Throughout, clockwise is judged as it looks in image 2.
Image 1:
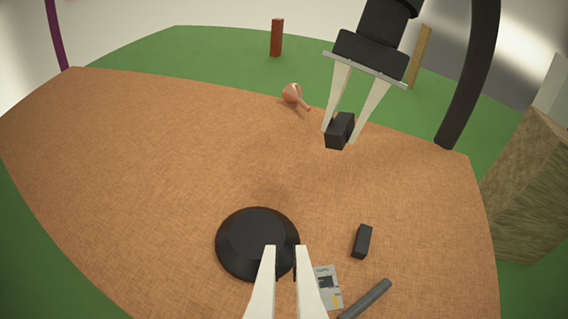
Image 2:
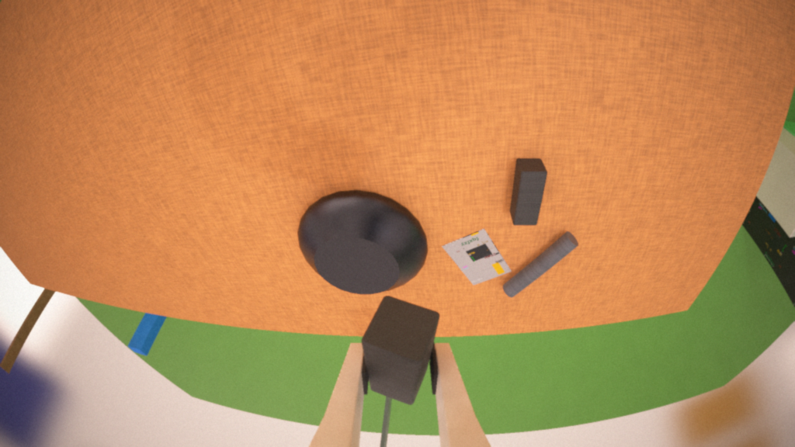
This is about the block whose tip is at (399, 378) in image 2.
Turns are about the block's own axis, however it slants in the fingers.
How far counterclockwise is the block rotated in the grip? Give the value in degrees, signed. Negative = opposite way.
-21.6

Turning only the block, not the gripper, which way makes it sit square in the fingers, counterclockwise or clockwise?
Counterclockwise
